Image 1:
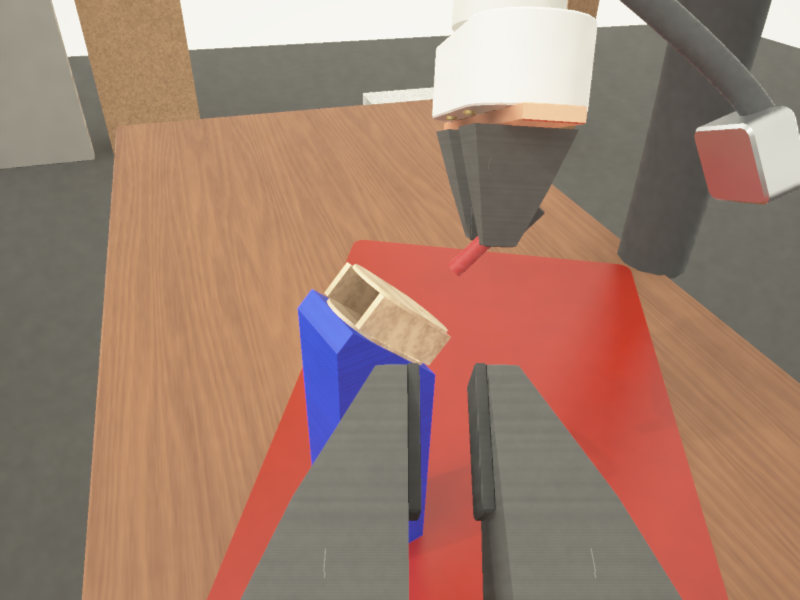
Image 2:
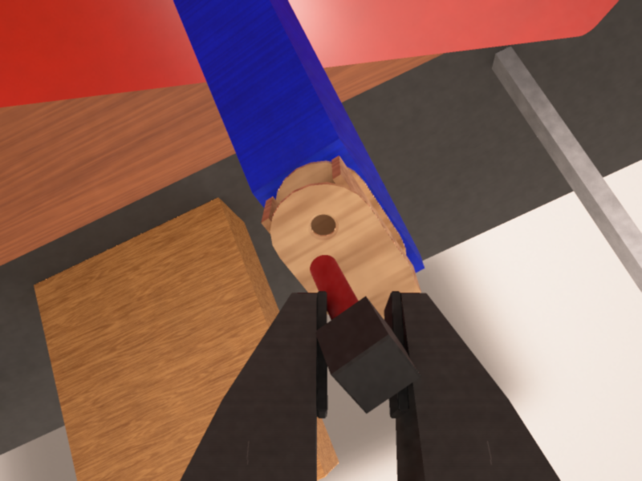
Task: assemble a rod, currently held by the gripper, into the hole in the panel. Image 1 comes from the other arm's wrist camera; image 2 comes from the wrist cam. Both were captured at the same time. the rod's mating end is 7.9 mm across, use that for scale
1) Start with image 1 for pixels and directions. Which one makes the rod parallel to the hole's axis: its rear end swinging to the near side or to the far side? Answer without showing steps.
far side
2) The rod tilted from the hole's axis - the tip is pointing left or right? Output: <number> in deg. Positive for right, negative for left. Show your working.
Tip at [453, 270]
10 mm back along its center line: [469, 255]
If it were straight, that would be at [467, 253]
The difference has a component of 3.3 px right
At about 2.15 px/mm, that's 3.3 / 2.15 = 1.5 mm
Its rear end leans asin(1.5 / 10) = 9° that way, so its tip points left
Final answer: -9
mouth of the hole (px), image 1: [422, 310]
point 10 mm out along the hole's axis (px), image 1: [435, 294]
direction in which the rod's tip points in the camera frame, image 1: [-0.70, 0.66, 0.27]
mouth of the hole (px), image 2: [323, 226]
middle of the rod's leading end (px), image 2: [323, 267]
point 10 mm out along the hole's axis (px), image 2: [323, 242]
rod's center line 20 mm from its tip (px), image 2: [341, 303]
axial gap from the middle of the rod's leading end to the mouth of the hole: 24.1 mm
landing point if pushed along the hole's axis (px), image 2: [323, 227]
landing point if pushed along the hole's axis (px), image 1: [422, 310]
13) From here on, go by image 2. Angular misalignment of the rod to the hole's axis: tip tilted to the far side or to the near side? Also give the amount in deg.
6° to the far side
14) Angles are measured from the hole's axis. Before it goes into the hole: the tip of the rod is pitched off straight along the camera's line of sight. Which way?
Away from the lens
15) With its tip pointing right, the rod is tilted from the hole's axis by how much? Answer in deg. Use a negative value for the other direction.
-12
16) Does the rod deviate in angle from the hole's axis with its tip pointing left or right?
left
